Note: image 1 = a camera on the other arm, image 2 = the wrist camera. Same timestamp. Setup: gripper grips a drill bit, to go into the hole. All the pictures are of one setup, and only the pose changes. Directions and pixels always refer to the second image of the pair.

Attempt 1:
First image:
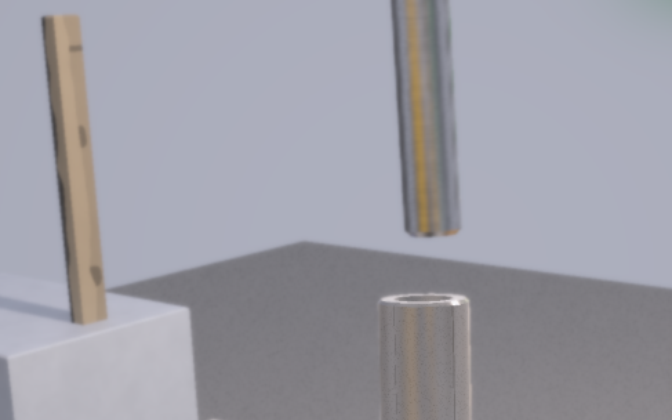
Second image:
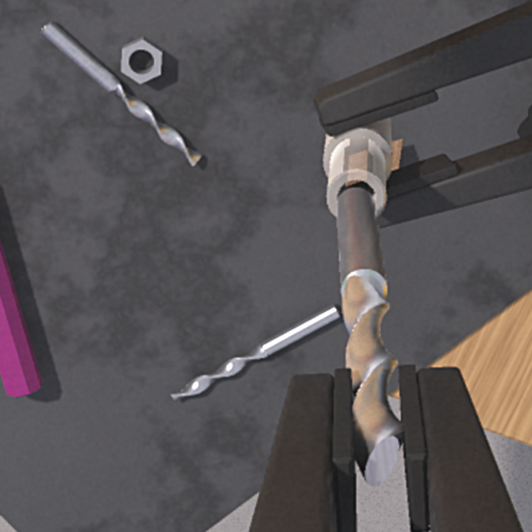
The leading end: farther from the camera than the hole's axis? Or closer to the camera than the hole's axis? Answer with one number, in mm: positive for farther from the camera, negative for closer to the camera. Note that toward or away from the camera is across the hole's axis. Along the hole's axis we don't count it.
-1.4

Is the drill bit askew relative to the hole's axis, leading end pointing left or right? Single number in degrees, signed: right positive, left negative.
-3

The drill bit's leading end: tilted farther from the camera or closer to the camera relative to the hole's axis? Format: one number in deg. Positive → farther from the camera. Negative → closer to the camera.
-1

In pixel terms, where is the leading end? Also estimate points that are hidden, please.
(355, 204)

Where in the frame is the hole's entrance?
(356, 198)

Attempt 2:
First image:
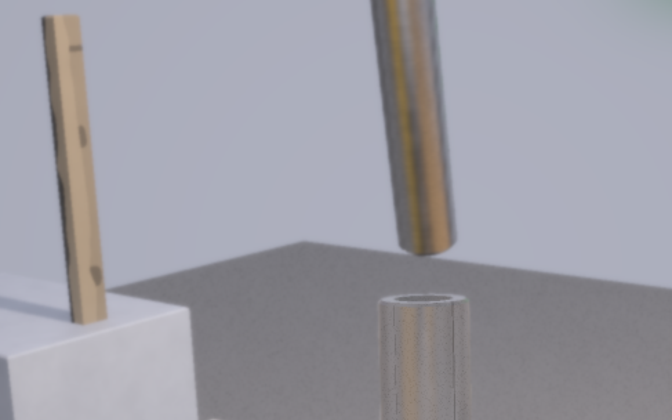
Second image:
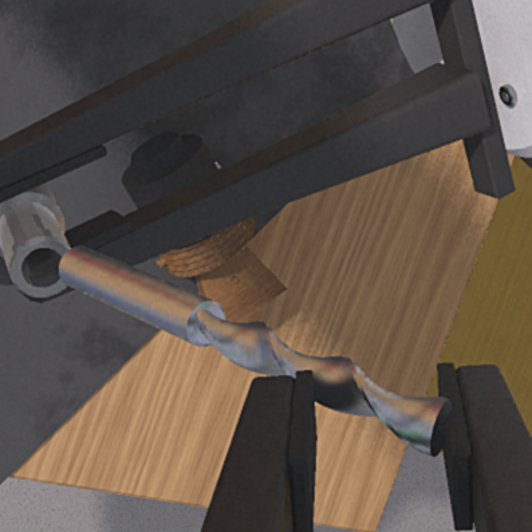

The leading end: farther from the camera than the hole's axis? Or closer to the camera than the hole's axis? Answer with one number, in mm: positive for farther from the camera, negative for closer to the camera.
-0.4

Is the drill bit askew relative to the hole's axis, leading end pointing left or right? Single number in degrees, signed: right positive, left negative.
-20

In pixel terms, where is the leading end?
(75, 265)

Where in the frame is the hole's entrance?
(43, 267)

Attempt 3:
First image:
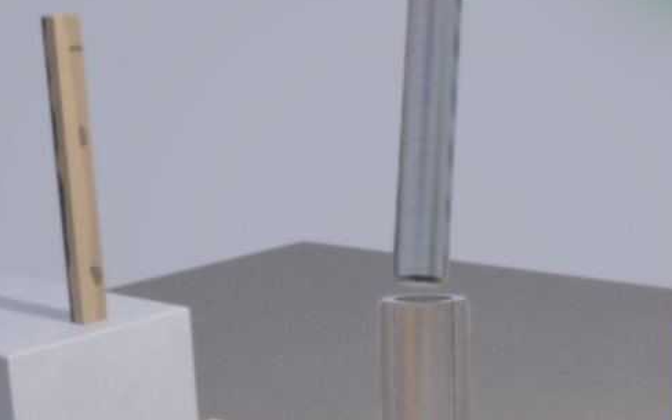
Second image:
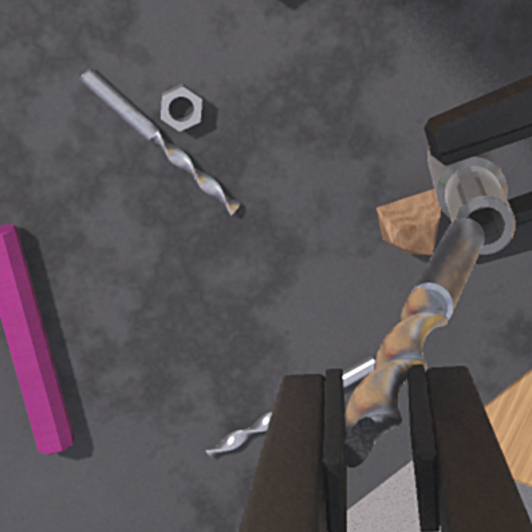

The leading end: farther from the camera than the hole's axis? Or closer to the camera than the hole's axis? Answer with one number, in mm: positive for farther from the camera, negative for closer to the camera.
0.2

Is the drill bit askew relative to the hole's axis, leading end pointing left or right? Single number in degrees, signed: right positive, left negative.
13

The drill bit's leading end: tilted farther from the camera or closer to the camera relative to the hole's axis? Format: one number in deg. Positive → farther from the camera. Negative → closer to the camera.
5

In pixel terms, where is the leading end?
(465, 235)

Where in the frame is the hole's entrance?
(485, 225)

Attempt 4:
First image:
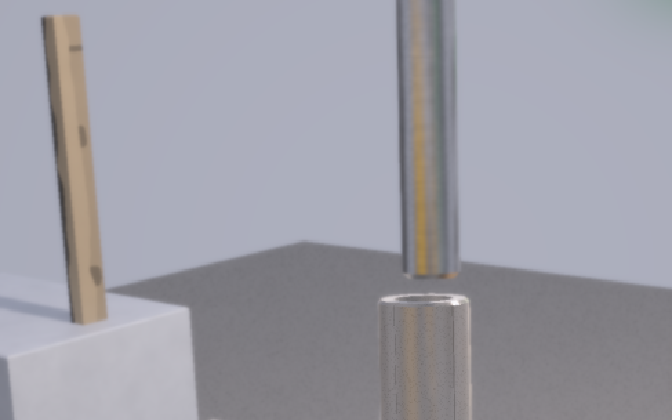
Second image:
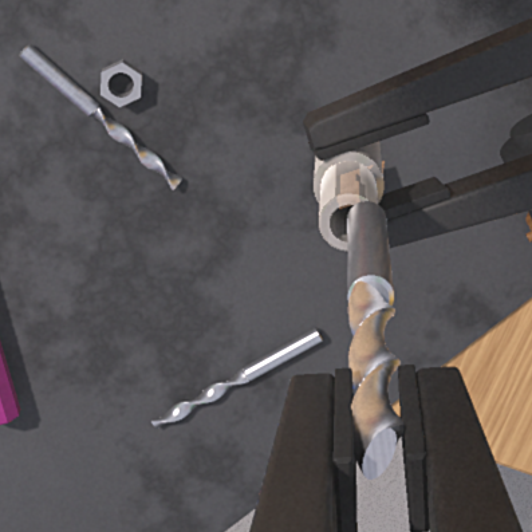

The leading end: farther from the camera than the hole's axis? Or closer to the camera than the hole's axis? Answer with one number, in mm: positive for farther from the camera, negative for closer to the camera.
-1.8

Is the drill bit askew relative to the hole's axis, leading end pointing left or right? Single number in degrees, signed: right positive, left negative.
0

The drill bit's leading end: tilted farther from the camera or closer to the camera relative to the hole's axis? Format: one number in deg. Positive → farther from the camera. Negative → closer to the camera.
0

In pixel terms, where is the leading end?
(366, 218)

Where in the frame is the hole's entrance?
(349, 223)

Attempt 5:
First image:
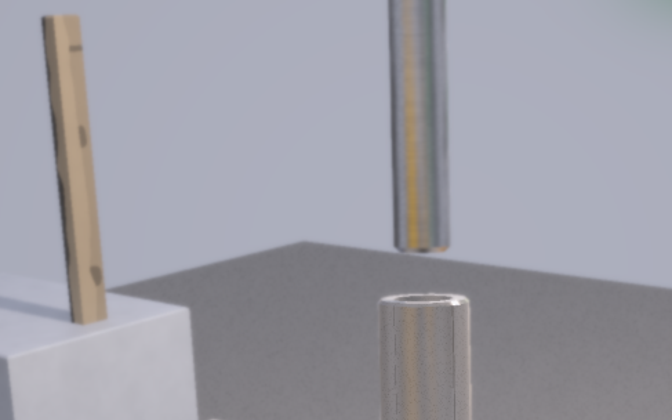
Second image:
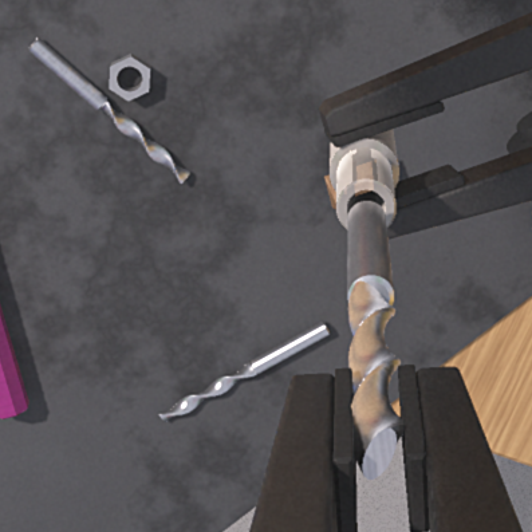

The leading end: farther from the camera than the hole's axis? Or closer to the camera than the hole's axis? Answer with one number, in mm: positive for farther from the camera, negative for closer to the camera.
0.0

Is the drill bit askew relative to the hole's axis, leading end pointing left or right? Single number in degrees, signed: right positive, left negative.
0

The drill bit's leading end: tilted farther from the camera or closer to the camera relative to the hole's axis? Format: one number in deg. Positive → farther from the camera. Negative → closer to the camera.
0

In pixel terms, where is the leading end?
(366, 218)

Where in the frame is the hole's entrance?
(366, 208)
